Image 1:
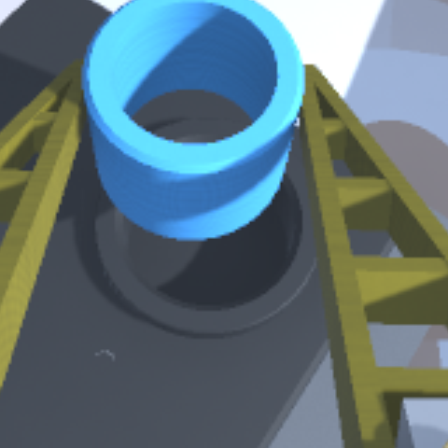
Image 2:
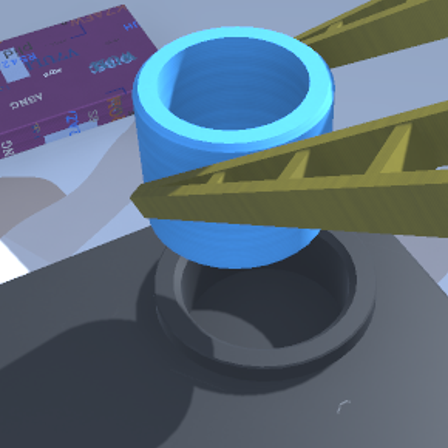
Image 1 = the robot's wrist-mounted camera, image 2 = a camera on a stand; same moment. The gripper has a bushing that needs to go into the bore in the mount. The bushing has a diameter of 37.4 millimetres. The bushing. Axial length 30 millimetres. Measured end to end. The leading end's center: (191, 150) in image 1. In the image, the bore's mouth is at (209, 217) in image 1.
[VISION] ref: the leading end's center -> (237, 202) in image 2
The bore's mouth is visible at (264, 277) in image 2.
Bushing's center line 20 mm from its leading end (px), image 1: (193, 100)
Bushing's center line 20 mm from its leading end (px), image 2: (234, 126)
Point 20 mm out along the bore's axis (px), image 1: (210, 180)
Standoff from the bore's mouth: 26 mm
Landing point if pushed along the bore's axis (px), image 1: (191, 201)
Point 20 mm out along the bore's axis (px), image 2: (263, 215)

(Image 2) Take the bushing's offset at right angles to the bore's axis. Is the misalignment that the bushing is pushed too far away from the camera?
No

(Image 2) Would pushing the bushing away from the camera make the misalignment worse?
No
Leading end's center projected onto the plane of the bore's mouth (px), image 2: (241, 283)

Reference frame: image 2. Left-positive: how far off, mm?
5 mm

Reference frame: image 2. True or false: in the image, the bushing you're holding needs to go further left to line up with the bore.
False

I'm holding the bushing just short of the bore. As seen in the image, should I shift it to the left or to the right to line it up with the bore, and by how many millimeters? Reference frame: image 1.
To the right, 4 mm
